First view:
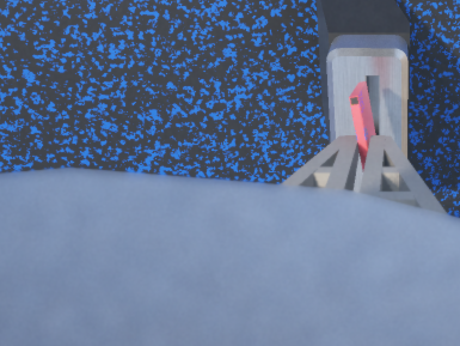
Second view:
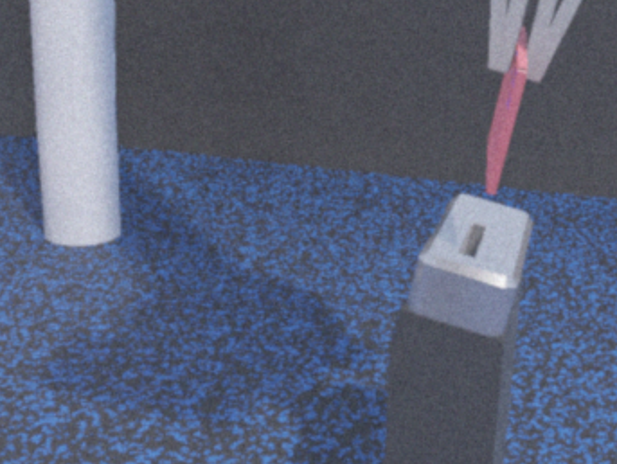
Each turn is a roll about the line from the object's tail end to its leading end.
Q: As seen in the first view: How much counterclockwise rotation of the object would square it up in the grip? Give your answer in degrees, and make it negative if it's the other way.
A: -9.8
